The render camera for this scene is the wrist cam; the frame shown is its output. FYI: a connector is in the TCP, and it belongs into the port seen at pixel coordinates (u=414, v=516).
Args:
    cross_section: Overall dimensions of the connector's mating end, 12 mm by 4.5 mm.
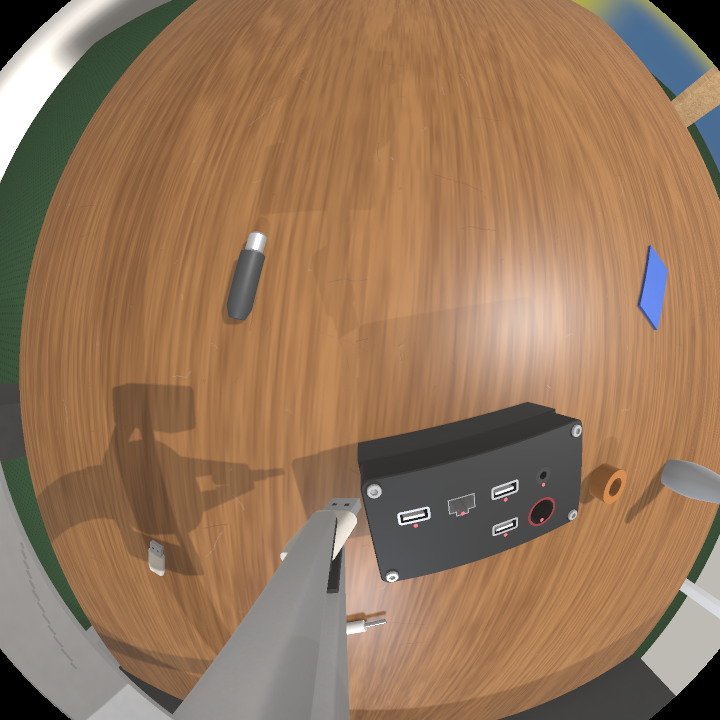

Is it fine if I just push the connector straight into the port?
No. Tilt the connector's tail end 18.8 deg right, pivoting on its tip. Shift the connector 27 mm right and 14 mm farther from the camera. Then slide it straight in.
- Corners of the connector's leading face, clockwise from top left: (332, 497), (359, 497), (361, 506), (335, 506)
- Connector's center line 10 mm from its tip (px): (337, 514)
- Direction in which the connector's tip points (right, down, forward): [0.31, -0.06, 0.95]
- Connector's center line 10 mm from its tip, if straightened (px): (346, 514)
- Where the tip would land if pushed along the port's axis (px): (347, 497)
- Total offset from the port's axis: 31 mm
